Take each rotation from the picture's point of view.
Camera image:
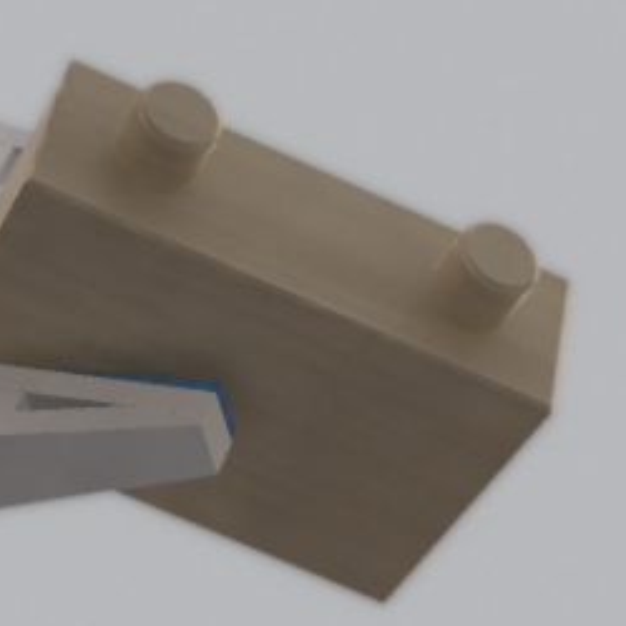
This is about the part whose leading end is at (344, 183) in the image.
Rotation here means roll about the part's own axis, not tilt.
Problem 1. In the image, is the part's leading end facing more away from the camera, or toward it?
toward
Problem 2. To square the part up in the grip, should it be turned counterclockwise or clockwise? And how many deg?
7.8 deg clockwise
